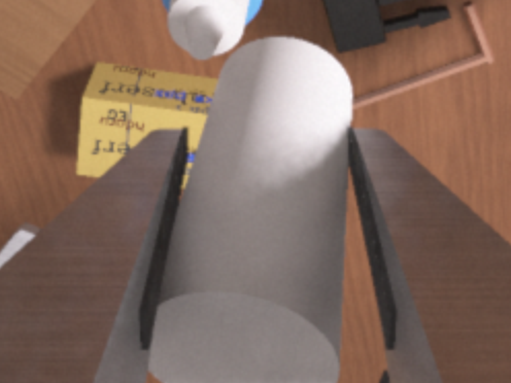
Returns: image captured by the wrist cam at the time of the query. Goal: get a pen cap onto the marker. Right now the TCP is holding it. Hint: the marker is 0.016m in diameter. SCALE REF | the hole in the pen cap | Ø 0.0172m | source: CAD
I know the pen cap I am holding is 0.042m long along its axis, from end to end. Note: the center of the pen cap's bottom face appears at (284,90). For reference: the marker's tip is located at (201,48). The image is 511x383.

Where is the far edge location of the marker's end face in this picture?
(201,59)
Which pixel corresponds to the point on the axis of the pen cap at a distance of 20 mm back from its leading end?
(267,191)
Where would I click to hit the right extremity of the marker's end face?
(215,49)
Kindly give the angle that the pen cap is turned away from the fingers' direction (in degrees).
16
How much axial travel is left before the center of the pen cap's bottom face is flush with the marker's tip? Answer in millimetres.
13 mm
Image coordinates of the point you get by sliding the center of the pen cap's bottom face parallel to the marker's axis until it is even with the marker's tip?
(283,44)
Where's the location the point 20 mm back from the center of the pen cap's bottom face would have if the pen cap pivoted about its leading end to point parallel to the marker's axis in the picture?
(287,183)
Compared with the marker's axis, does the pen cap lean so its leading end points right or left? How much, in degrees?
8 deg right
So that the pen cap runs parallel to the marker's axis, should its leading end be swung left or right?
Left
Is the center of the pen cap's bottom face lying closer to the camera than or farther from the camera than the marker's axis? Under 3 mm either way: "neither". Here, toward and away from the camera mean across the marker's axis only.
neither
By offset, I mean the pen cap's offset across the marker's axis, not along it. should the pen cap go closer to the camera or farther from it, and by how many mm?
farther from the camera, 2 mm
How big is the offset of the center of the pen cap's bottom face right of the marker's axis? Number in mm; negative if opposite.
14
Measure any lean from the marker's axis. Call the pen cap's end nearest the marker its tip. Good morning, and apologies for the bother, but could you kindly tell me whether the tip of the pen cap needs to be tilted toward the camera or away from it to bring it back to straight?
Away
